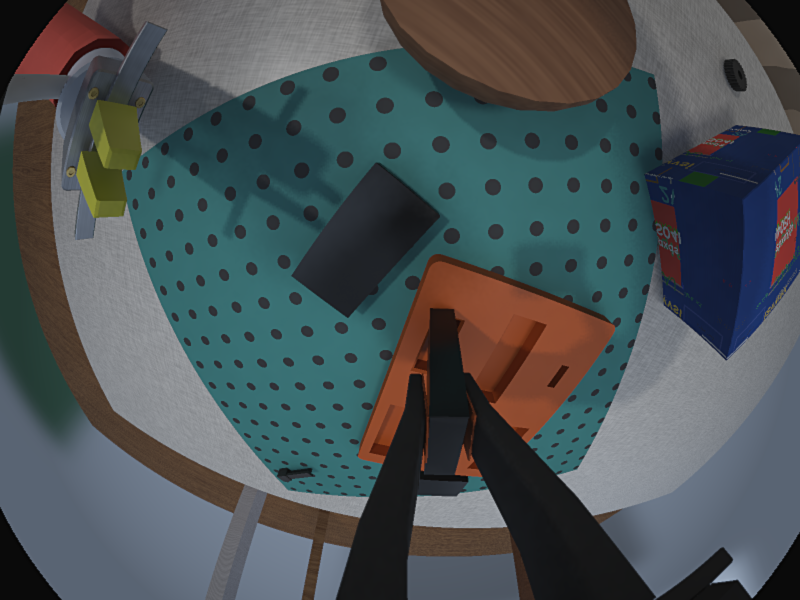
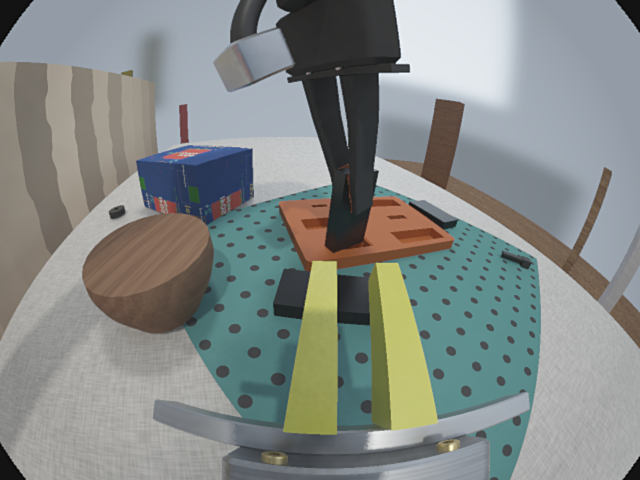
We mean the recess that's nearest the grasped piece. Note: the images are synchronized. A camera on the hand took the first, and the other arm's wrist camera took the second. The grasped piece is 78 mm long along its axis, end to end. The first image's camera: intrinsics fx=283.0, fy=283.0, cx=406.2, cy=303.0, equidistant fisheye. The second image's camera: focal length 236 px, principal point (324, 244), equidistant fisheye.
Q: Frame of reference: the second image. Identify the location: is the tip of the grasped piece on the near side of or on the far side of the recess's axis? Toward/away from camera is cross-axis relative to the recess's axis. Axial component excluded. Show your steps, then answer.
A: The second image: tip at (344, 244), recess at (350, 243)
The first image: tip at (439, 338), recess at (436, 347)
Let g be the gap along the axis, d the offset away from the second image's camera, and s the offset to the right in the second image
s ≈ -5.7 mm
In the second image it looks -1.6 mm out along the axis: 0.86 g + 0.52 d + 0.01 s = -1.6
In the first image it looks 2.5 mm across the axis (right is positive): 0.57 d - 0.82 s = 2.5
Solving: g = 0.5 mm, d = -3.8 mm
Final answer: near side

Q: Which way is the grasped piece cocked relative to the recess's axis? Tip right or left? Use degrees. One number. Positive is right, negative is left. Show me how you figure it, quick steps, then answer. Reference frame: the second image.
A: Tip at (344, 244)
30 mm back along its center line: (349, 218)
If it were straight, that would be at (348, 217)
The difference has a component of 0.8 px right
At about 1.05 px/mm, that's 0.8 / 1.05 = 0.8 mm
Its tail end leans asin(0.8 / 30) = 2° that way, so its tip points left
Final answer: -2

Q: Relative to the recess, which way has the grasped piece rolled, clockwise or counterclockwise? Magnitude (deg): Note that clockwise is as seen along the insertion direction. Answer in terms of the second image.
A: 18° counterclockwise
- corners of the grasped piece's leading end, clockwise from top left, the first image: (429, 307), (454, 308), (448, 365), (426, 365)
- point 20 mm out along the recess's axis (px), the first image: (438, 368)
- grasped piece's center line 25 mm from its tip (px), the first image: (441, 365)
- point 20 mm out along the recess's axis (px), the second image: (353, 226)
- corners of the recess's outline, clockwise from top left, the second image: (328, 241), (364, 237), (371, 245), (333, 249)
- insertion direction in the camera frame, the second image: [-0.09, 0.84, 0.53]
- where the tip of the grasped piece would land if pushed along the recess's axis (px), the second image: (344, 244)
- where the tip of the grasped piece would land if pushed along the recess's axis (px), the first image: (439, 338)

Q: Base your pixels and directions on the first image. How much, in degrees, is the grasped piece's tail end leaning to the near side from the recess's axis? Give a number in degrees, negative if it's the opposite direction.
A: 1
